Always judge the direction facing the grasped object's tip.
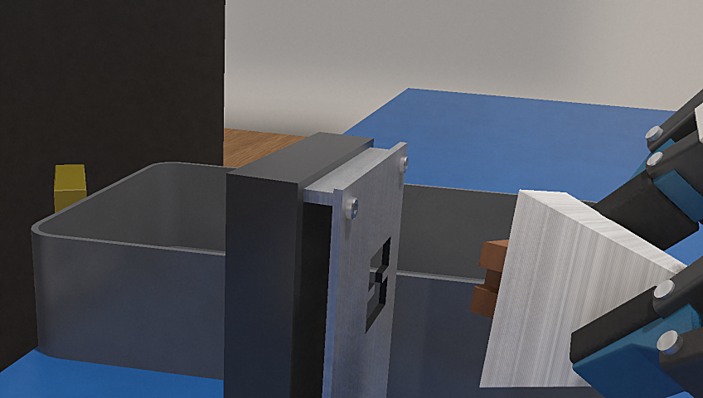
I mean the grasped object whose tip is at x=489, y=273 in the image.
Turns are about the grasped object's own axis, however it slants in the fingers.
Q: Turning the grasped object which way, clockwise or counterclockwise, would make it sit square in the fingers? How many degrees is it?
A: 31.1° clockwise
